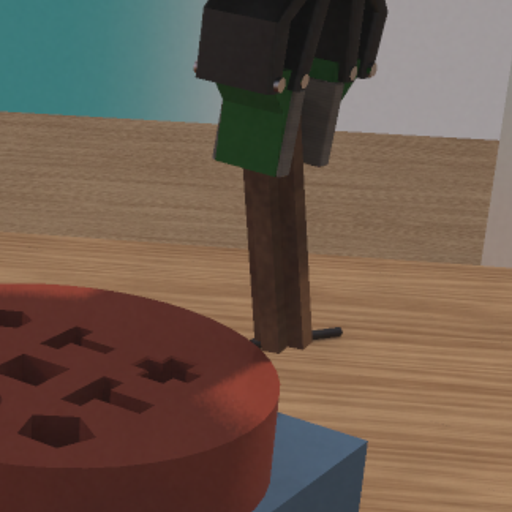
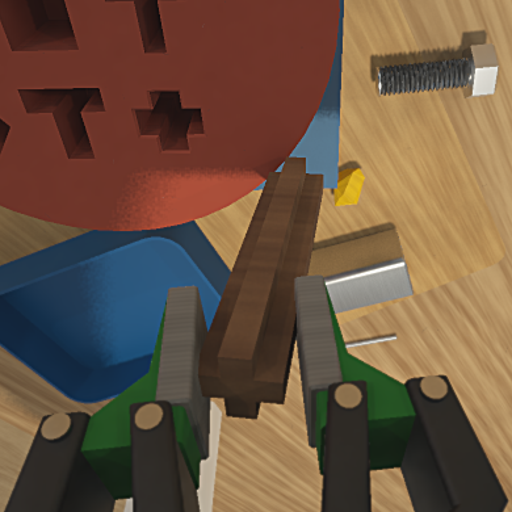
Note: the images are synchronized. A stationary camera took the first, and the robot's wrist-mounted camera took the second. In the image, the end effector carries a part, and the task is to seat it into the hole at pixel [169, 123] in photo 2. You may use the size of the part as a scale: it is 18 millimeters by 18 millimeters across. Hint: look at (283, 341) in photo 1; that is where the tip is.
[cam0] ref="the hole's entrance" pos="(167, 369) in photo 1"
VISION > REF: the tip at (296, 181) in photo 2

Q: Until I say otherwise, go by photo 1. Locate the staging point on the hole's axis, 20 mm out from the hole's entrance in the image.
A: (172, 312)

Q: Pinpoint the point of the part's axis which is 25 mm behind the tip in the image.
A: (279, 273)

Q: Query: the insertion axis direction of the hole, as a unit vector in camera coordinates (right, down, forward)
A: [-0.02, 0.94, 0.34]

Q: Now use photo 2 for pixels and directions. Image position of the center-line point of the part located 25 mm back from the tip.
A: (285, 222)

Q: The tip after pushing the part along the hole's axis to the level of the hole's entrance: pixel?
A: (296, 175)

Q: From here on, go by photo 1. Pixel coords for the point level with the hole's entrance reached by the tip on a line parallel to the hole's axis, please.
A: (282, 351)

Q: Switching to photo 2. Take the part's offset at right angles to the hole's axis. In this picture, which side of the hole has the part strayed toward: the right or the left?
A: It has strayed toward the right.

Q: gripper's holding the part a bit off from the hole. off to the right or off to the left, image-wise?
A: to the right

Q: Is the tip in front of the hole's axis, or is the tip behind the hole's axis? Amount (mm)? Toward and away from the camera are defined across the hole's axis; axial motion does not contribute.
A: 10.9 mm behind

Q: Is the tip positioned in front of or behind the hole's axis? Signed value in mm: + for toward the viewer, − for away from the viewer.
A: -10.9

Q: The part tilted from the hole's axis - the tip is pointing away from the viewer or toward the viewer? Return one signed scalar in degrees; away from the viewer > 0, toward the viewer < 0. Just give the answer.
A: 3

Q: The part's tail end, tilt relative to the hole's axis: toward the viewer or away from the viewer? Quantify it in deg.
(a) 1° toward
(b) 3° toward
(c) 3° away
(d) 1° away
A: b

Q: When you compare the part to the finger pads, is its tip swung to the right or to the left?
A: Right

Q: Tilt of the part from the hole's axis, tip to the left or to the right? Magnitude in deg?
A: 9° right

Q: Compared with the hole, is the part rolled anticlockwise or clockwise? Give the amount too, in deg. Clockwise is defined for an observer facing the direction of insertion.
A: 0°

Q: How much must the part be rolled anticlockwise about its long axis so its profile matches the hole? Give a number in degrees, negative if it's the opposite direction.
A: 0

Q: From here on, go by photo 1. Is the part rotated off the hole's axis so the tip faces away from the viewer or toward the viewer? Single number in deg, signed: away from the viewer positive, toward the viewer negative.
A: 5
